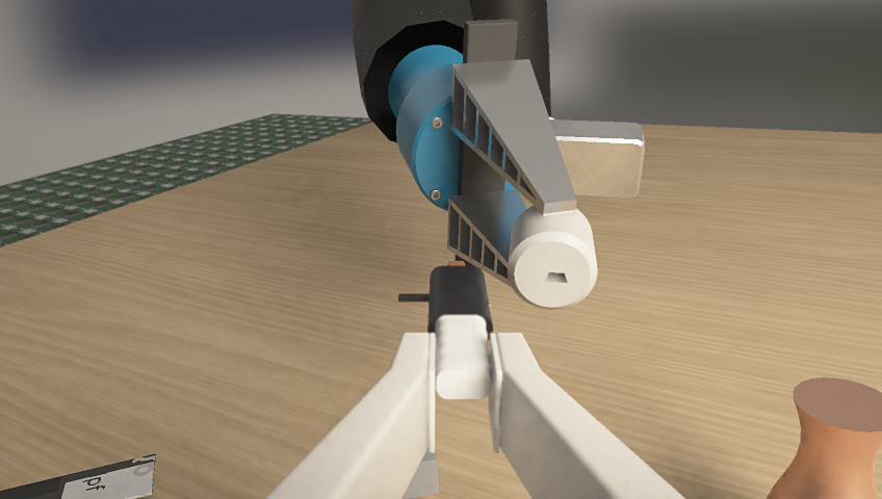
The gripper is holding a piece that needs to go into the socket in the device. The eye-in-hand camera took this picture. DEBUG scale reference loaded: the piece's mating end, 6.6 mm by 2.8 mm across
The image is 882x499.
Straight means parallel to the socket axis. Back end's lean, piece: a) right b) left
a
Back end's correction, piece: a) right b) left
b
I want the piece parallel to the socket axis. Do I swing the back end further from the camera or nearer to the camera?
further
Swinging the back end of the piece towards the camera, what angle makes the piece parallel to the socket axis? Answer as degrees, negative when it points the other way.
-8
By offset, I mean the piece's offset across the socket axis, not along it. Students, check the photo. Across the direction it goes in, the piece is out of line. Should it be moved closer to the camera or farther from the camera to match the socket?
Farther
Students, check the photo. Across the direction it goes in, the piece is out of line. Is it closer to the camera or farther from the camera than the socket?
Closer
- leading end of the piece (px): [456, 265]
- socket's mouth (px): [556, 277]
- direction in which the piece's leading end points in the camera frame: [0.00, -0.32, 0.95]
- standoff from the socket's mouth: 10 mm
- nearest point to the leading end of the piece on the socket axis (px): [556, 292]
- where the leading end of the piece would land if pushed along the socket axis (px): [459, 251]
